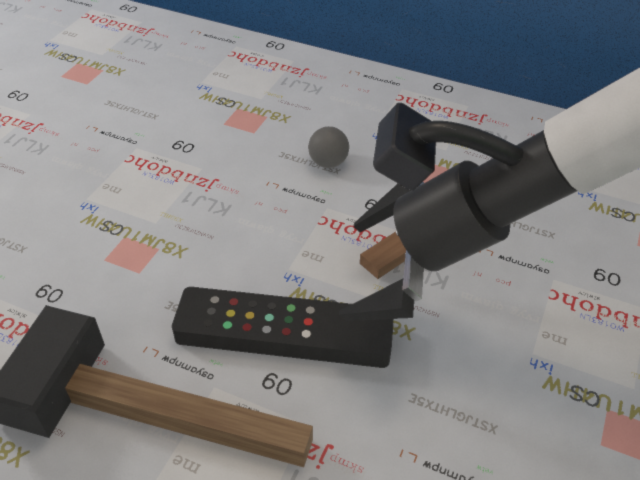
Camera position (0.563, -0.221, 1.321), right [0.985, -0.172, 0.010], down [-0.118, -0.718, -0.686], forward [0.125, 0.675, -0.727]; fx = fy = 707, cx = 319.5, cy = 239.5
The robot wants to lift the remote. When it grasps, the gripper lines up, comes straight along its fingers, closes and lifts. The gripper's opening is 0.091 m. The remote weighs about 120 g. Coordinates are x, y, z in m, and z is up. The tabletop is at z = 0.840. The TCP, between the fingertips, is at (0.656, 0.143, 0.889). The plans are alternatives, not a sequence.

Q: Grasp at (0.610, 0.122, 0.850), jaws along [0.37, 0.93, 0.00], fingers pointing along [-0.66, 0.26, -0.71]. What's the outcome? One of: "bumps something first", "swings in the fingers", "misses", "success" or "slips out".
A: success

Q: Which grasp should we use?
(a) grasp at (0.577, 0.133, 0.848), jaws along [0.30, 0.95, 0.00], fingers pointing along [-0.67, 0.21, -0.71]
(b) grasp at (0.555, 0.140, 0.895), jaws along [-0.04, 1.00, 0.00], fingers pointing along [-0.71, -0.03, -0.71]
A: (a)

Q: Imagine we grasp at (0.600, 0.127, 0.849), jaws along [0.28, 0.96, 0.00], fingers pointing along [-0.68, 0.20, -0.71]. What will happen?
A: It's held firmly, and lifts cleanly.

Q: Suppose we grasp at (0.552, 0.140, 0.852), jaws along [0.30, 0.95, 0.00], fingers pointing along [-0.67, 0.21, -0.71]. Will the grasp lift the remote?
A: Yes

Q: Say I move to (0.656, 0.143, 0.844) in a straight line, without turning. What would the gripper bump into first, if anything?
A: The remote

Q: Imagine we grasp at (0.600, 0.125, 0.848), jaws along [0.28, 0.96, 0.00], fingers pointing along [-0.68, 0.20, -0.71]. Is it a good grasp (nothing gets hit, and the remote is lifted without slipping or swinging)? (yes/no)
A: yes
